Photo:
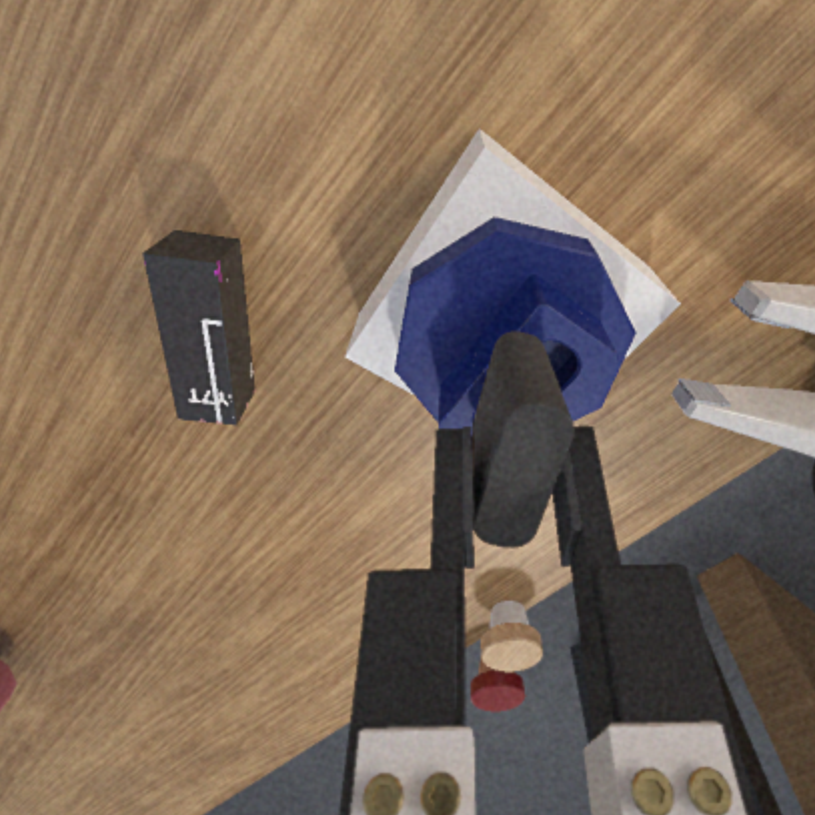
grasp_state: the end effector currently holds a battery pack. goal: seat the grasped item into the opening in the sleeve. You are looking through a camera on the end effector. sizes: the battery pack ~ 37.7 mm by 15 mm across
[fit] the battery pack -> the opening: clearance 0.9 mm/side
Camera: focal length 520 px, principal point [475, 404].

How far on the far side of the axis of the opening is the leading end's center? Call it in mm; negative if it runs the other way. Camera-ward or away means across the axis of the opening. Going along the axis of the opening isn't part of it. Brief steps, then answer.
Leading end at [507, 390], opening at [524, 394]
Gap along the axis ≈ 3.7 mm
Pushed straight in, it lands at [506, 384]
Its miss has a component of 12.9 px toward the camera
Scale that way ≈ 2.67 px/mm
Offset = 12.9 / 2.67 = 4.8 mm
Answer: -4.8
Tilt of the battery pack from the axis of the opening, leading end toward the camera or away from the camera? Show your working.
If it were straight, the battery pack would be seen about 35° from end-on
It's seen about 25° from end-on
Its back end leans 35 - 25 = 10° toward the camera, so its leading end points away from the camera
Answer: away
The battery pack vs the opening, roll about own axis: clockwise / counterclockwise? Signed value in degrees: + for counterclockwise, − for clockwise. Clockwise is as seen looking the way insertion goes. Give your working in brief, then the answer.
Across its leading end, its midline runs from [484, 385] to [529, 396]
Matched to the opening, that would run from [488, 378] to [525, 403]
So it's rolled about 22° counterclockwise
Answer: 22
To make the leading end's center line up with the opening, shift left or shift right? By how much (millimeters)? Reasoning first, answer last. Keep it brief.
Leading end at [507, 390], opening at [524, 394]
Gap along the axis ≈ 3.7 mm
Pushed straight in, it lands at [506, 384]
Its miss has a component of 16.6 px left
Scale that way ≈ 3.25 px/mm
Offset = 16.6 / 3.25 = 5.1 mm
Answer: right, 5.1 mm
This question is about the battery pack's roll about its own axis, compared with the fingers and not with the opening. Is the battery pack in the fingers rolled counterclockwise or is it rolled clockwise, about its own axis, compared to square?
clockwise
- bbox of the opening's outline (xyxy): [475, 342, 577, 439]
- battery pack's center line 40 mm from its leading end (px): [518, 462]
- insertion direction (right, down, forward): [-0.04, -0.58, 0.81]
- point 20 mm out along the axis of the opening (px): [533, 434]
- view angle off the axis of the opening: 35°
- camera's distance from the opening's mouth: 16.3 cm
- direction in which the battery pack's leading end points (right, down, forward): [-0.01, -0.44, 0.90]
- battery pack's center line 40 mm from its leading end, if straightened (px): [522, 485]
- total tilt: 10°
